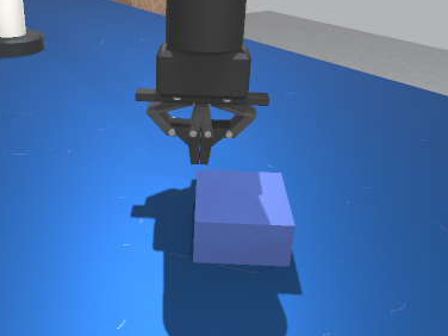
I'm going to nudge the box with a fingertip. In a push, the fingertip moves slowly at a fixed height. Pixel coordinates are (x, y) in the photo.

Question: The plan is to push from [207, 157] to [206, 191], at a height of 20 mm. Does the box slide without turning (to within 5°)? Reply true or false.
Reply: false
